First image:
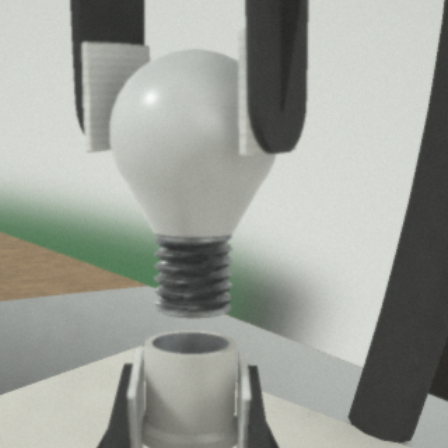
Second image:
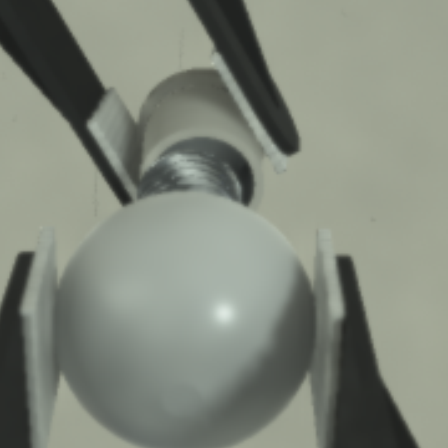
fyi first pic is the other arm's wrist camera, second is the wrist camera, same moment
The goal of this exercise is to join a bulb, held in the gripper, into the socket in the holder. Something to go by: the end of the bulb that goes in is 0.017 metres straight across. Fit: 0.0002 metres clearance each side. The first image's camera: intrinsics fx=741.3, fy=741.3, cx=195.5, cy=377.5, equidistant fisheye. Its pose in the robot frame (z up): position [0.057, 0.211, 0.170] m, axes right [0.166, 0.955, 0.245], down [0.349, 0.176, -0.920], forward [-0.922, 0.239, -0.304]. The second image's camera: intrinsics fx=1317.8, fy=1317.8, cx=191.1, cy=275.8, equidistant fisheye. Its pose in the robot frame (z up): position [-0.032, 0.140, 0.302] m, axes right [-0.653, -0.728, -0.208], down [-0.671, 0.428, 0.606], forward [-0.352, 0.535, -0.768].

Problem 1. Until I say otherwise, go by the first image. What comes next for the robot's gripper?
Shift the bulb 3.0 mm away from the camera. Then push it straight in.
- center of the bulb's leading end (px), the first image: (192,309)
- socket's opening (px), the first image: (190,342)
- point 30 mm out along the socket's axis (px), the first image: (191,208)
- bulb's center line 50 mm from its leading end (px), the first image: (195,75)
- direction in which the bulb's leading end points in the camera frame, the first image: [-0.01, 0.95, 0.33]
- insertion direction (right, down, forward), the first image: [-0.01, 0.95, 0.33]
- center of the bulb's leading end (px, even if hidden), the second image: (189,195)
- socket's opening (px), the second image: (201,184)
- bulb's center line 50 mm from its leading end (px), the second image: (183,375)
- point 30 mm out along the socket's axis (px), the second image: (200,277)
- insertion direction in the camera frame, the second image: [0.01, -0.51, 0.86]
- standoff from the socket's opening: 8.4 mm
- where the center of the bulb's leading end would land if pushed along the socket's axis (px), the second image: (190,171)
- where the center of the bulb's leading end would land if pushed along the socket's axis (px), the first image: (192,346)
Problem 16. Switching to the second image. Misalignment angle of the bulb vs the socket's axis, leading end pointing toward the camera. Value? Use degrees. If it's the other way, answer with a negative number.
0
